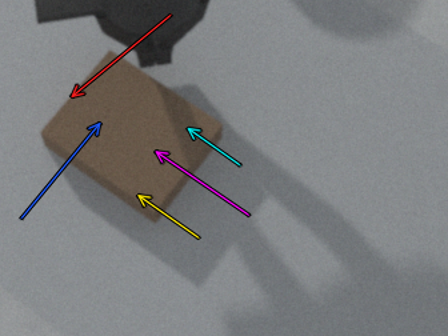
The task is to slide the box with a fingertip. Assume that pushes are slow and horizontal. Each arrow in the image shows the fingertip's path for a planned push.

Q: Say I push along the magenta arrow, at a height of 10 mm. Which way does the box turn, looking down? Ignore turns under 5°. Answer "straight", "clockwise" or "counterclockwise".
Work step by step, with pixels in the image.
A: The push goes from (248, 215) to (156, 151).
In the image, it goes mostly left.
The center of mass is at (132, 135).
The push's line passes through the center of mass.
Pushing left, through the center of mass, slides it with almost no turn.
Answer: straight
